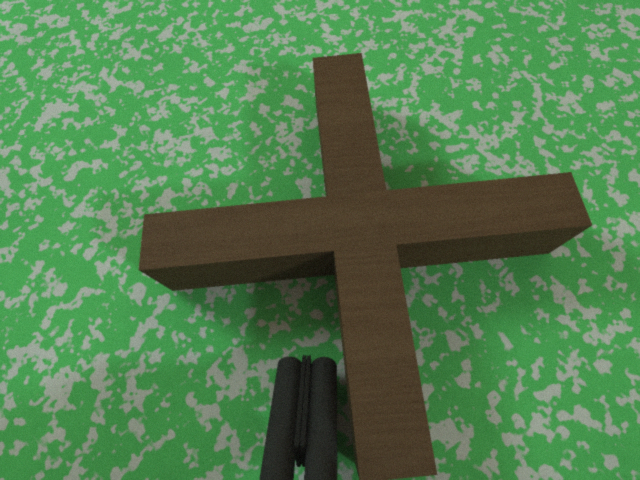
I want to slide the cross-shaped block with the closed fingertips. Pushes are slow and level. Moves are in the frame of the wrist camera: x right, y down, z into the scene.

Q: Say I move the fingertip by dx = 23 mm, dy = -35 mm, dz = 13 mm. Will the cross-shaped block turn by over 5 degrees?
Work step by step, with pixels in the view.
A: The push goes from [307, 365] to [368, 264].
In the view, it goes mostly up.
The center of mass is at [358, 235]. Projected to the push's height, it's at [357, 244].
The push's line passes right of the center of mass.
Pushing up, right of the center of mass, turns it counterclockwise.
Answer: Yes
